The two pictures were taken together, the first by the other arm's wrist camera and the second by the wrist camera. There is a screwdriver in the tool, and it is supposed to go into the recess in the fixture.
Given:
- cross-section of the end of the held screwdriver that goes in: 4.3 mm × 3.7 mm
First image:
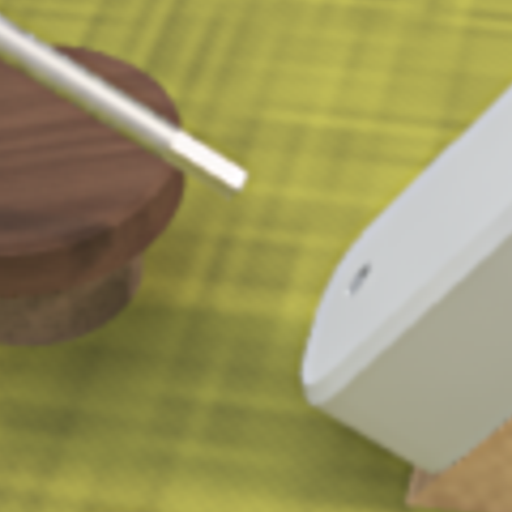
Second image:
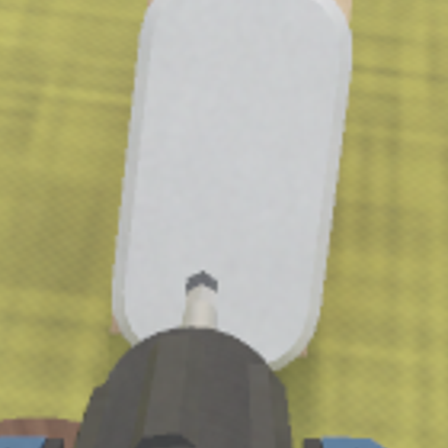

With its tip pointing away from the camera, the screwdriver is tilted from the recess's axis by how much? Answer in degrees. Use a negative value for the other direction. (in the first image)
0
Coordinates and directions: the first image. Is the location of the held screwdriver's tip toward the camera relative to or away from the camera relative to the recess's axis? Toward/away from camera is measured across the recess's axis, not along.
Toward
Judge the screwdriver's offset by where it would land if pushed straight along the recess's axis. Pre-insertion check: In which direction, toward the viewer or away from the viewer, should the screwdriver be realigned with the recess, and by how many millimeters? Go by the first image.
Away from the viewer, 2 mm
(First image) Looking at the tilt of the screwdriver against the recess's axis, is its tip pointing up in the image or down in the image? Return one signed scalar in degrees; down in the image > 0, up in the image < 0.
0
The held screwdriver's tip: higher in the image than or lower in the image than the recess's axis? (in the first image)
Higher
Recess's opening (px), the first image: (359, 279)
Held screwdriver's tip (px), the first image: (238, 186)
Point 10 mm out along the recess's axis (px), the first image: (292, 238)
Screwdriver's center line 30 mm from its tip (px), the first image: (28, 55)
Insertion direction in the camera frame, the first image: [0.81, 0.52, 0.27]
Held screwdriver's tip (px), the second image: (201, 300)
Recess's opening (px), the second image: (201, 288)
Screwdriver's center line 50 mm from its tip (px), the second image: (192, 410)
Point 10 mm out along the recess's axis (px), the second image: (200, 303)
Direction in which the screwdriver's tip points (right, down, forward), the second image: [0.02, -0.13, 0.99]
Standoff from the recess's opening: 20 mm
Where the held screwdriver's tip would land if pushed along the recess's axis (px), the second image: (204, 270)
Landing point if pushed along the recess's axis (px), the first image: (370, 268)
